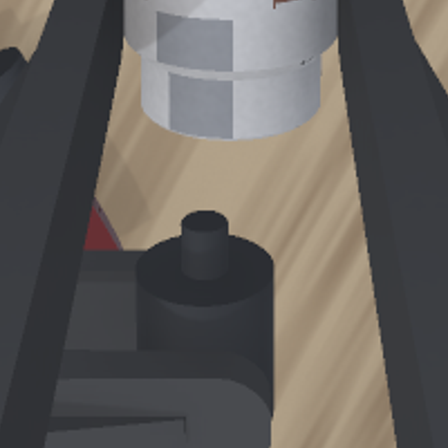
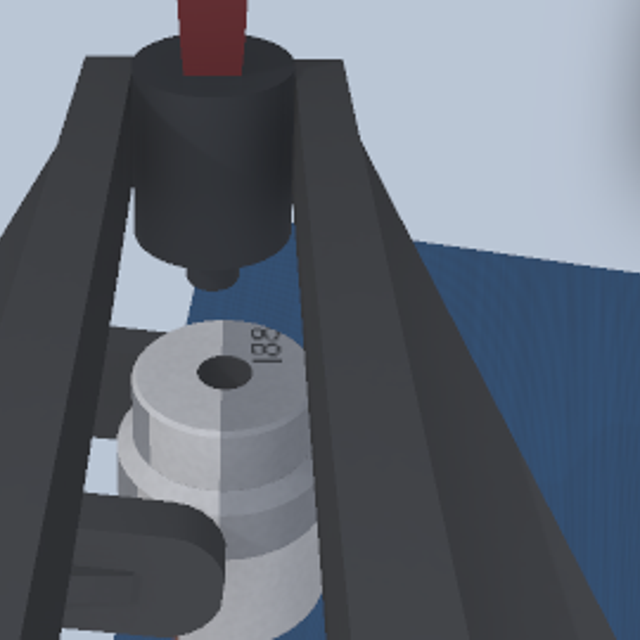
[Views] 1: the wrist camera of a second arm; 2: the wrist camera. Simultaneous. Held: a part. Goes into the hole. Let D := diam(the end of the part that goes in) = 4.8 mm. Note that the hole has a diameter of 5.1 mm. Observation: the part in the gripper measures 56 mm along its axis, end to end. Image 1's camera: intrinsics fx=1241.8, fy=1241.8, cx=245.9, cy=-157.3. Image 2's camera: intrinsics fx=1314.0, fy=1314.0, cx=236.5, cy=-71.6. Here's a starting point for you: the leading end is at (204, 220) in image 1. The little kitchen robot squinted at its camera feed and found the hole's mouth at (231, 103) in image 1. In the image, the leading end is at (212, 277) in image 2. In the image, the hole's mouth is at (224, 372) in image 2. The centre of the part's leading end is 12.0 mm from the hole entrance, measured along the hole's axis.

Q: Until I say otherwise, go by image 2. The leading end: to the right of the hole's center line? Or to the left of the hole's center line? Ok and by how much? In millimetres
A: Left, 1.2 mm
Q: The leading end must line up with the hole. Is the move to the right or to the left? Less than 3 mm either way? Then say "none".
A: none
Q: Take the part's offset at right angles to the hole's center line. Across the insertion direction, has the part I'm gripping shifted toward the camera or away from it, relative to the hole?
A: It has shifted toward the camera.
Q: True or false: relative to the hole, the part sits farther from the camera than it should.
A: False
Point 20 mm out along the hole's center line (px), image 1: (231, 287)
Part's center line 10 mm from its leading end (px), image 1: (205, 311)
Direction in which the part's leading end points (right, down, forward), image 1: [0.00, -0.98, -0.19]
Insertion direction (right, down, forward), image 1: [0.00, -0.98, -0.20]
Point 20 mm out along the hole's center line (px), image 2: (226, 184)
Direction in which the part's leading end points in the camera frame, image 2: [-0.01, 0.95, 0.30]
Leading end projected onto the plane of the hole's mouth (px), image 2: (211, 389)
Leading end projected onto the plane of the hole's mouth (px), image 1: (203, 108)
